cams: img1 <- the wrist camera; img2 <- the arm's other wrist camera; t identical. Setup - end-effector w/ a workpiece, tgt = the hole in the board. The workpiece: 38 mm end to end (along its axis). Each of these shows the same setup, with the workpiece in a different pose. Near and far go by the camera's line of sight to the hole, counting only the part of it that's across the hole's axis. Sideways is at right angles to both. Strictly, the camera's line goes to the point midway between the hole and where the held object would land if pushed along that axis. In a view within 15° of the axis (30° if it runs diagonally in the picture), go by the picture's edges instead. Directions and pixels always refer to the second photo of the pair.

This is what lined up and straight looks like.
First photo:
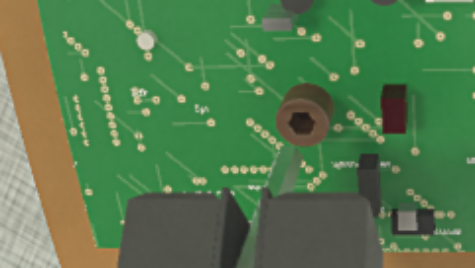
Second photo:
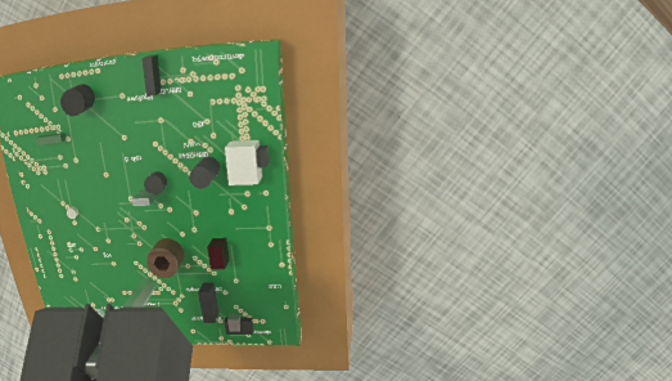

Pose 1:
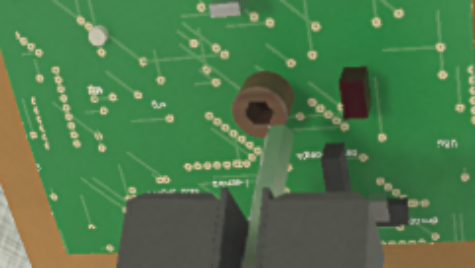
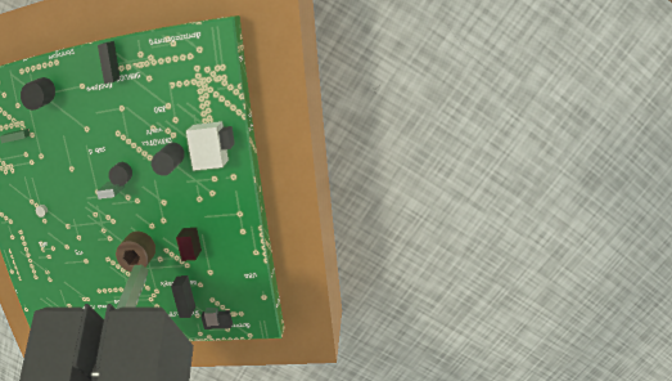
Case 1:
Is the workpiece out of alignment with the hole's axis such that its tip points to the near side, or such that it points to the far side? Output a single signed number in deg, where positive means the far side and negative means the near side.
-6
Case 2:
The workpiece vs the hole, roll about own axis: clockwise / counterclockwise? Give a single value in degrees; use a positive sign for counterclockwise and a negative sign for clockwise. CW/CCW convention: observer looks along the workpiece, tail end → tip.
2
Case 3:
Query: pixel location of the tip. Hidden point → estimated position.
(140, 270)
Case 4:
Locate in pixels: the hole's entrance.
(131, 258)

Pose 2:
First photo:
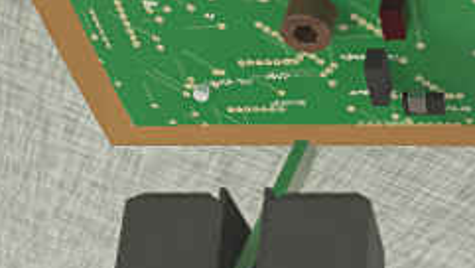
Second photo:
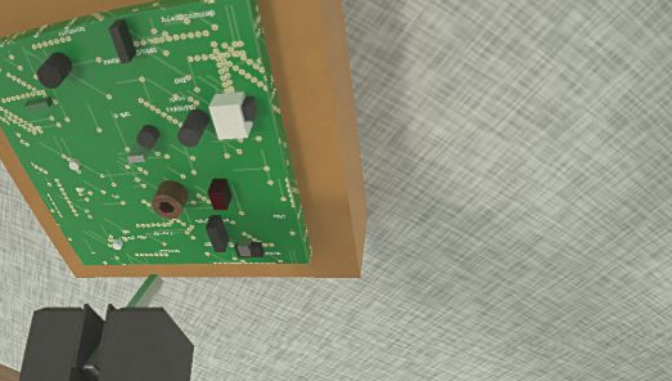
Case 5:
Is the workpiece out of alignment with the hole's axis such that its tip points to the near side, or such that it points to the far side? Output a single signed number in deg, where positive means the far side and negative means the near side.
15
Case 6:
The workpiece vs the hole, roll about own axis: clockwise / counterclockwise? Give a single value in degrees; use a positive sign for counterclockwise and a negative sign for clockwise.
-2
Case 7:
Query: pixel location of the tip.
(156, 280)
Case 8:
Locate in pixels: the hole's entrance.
(166, 208)

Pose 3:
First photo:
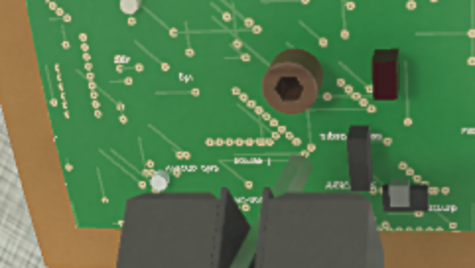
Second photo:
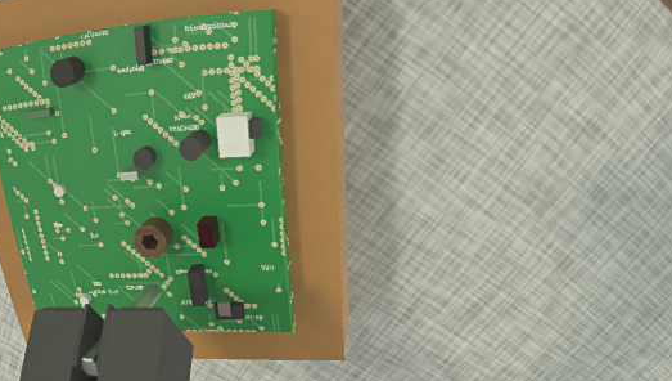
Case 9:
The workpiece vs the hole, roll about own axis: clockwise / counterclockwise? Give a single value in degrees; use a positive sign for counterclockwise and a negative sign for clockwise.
0
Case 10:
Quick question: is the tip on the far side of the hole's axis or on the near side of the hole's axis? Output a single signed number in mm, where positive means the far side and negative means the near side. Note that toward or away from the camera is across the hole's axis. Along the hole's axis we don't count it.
6.0
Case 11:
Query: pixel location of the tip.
(154, 290)
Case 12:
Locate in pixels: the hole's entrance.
(149, 242)

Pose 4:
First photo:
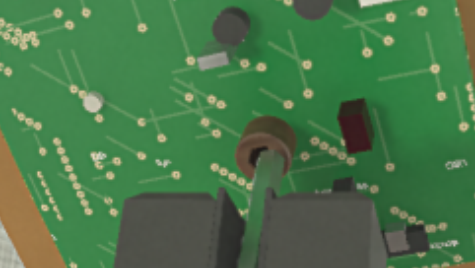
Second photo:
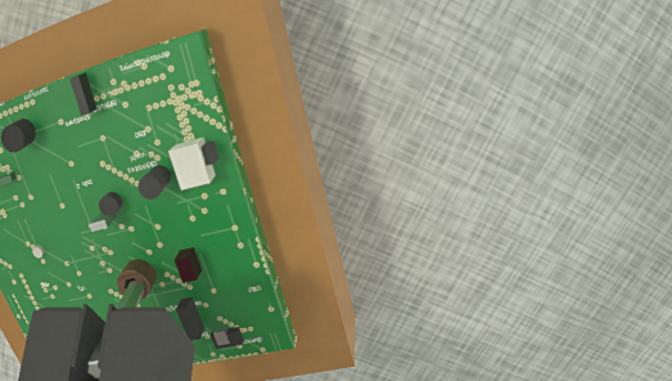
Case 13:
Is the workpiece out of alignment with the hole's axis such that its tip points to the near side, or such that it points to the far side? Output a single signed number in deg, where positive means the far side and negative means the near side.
4
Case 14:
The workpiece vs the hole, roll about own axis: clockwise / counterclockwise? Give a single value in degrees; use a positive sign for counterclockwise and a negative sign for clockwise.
-3
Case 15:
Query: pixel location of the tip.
(137, 287)
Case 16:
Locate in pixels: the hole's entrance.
(132, 286)

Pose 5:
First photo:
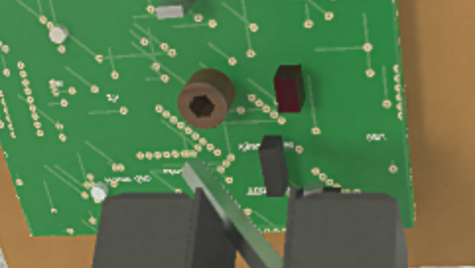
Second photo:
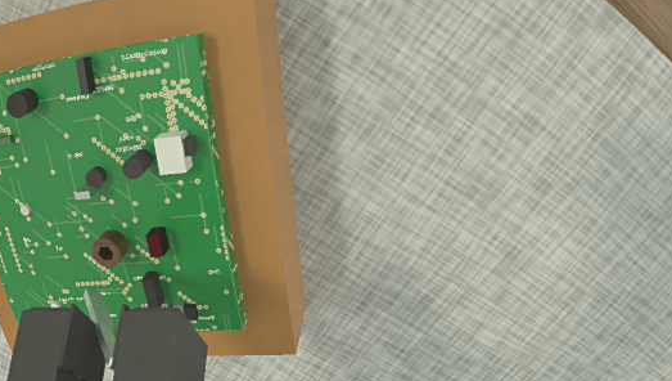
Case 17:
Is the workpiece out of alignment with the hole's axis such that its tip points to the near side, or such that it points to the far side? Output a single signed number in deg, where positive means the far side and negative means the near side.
28
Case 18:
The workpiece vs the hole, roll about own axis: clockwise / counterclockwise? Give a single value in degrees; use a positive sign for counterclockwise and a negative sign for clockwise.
-4
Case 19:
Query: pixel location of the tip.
(91, 293)
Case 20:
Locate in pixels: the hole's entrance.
(105, 254)
